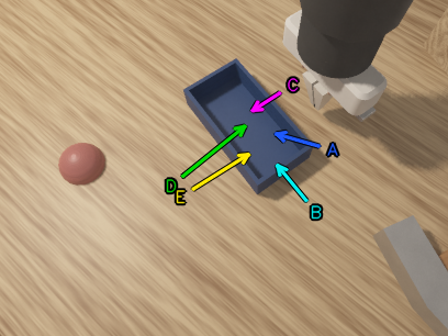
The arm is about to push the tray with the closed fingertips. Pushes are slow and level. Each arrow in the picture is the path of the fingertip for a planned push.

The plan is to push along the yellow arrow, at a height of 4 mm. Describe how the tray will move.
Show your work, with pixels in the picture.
The push goes from (193, 189) to (248, 154).
In the picture, it goes mostly right.
The center of mass is at (246, 125).
The push's line passes below the center of mass.
Pushing right, below the center of mass, turns it counterclockwise.
Answer: It slides, and turns counterclockwise by about 15° (seen from above).
